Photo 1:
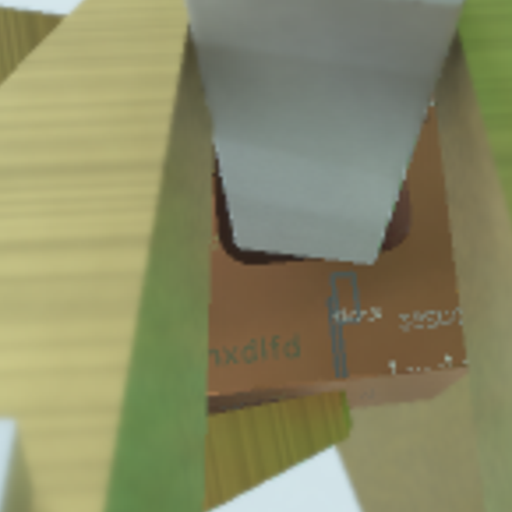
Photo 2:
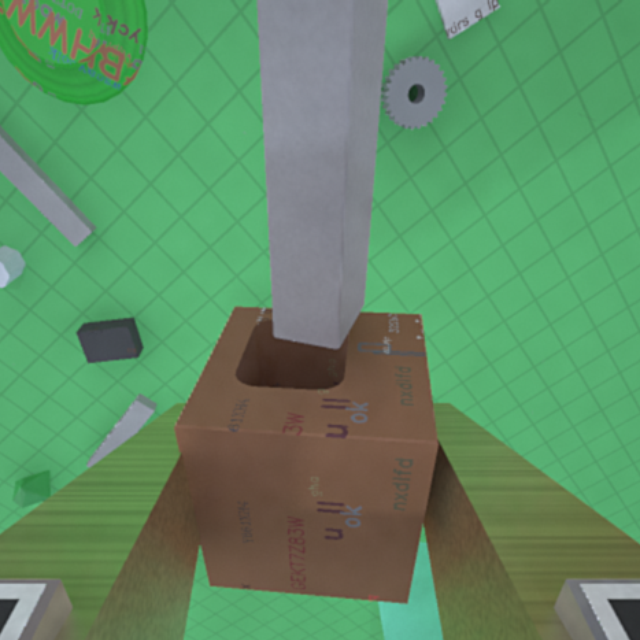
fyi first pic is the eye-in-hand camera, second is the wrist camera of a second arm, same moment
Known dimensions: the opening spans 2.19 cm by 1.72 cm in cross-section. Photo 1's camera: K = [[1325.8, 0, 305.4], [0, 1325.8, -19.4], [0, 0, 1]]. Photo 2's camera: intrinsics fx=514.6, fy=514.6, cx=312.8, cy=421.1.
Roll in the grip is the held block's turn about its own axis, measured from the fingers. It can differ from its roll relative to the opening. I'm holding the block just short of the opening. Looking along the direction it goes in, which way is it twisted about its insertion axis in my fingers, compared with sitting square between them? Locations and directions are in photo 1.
Clockwise
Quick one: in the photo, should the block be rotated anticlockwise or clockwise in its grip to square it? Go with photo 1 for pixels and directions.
It should be rotated anticlockwise in its grip.
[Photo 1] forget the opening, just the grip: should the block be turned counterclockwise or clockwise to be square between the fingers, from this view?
counterclockwise
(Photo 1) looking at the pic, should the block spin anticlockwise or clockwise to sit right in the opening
anticlockwise
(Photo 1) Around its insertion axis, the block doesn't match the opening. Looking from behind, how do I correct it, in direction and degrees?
Counter-clockwise by 13°
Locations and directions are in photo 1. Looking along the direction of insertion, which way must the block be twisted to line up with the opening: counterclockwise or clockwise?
counterclockwise
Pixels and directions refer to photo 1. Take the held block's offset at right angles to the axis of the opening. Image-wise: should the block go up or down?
Up
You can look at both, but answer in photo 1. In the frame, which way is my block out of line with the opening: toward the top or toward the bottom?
bottom
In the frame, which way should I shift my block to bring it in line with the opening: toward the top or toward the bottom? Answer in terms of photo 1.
top
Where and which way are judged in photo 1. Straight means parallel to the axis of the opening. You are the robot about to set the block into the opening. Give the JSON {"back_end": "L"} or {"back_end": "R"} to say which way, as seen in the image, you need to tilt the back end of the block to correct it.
{"back_end": "R"}
